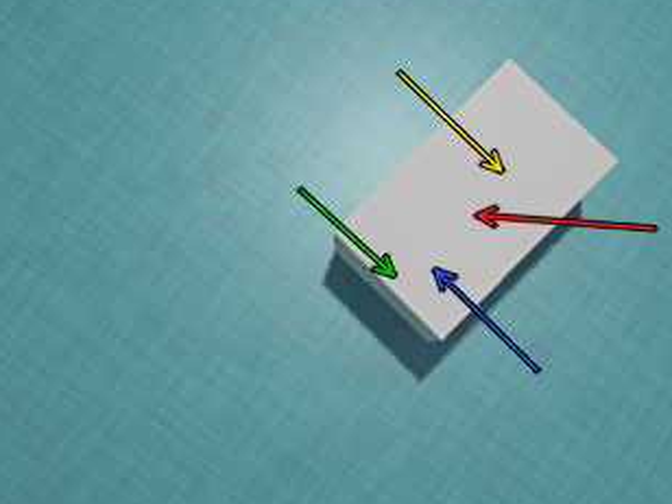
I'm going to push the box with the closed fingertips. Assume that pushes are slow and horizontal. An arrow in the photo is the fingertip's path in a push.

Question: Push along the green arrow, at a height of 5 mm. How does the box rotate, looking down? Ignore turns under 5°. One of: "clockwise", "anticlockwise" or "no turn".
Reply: anticlockwise
